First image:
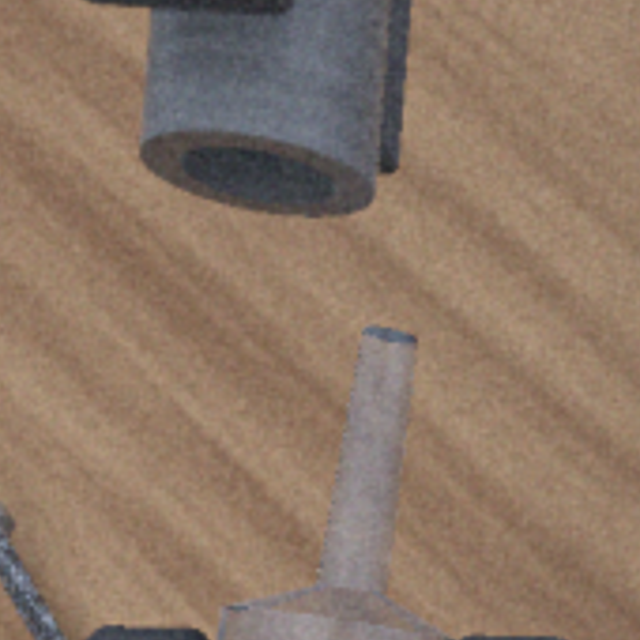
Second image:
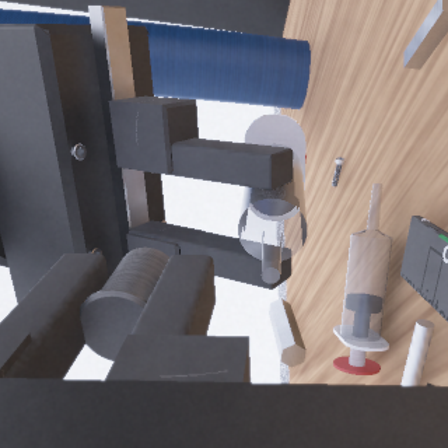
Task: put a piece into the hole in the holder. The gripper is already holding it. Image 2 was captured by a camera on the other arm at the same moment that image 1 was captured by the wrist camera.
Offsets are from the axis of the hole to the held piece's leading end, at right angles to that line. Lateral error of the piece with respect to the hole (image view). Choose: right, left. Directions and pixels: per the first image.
Right

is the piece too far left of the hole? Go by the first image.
no

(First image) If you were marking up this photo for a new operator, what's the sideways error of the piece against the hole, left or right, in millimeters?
Right, 9.9 mm

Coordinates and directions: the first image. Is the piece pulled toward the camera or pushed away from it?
pushed

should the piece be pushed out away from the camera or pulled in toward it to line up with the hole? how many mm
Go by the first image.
pulled in toward the camera, 27.8 mm

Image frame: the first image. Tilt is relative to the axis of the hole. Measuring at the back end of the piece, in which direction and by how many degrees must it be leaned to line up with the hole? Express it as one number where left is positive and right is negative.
-4°

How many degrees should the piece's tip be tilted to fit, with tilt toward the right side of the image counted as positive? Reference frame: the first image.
-4°
